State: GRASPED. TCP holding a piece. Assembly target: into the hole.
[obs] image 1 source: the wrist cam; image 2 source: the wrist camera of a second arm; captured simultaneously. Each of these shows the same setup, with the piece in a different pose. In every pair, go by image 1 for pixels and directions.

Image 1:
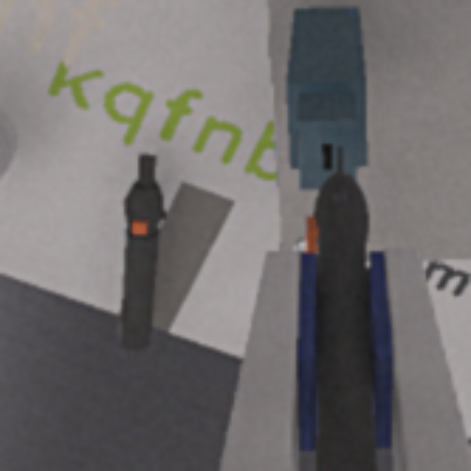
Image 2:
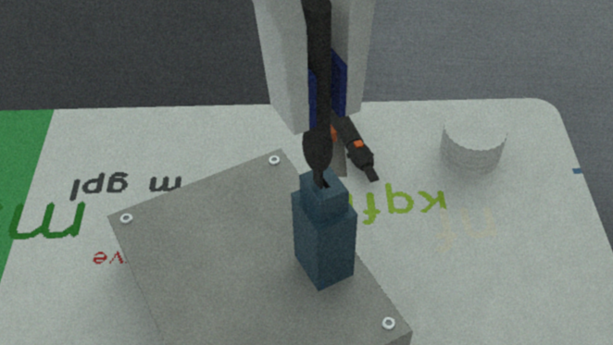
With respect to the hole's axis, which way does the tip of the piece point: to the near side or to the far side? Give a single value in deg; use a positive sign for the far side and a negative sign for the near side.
0

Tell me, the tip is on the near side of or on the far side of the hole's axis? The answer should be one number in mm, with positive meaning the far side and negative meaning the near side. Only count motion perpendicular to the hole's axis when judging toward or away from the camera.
0.0

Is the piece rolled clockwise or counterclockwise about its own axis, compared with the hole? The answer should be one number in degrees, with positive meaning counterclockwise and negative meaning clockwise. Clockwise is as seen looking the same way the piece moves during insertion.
-1

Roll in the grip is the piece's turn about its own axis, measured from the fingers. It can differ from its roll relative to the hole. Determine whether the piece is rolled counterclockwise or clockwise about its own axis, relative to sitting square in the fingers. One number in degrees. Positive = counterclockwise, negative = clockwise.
0

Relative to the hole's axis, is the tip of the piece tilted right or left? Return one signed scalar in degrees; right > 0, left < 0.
0

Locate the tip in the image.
x=339, y=157

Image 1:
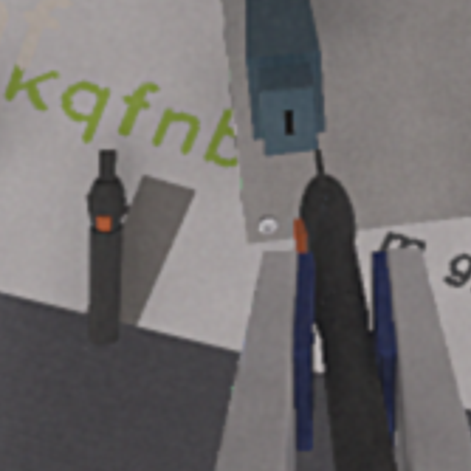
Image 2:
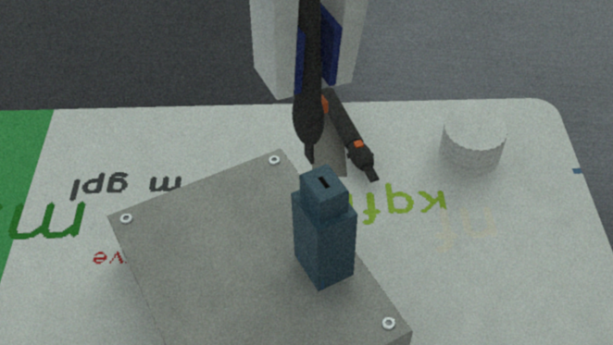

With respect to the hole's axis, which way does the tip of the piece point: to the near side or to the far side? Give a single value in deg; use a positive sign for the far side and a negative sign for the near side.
0

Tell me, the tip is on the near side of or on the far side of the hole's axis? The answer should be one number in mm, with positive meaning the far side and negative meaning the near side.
1.2

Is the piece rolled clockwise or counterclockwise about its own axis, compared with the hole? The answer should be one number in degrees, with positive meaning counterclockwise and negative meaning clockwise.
-3

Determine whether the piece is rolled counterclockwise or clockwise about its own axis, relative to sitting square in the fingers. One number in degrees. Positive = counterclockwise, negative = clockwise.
0

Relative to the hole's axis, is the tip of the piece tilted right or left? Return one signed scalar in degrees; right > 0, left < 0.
0

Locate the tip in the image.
x=318, y=159
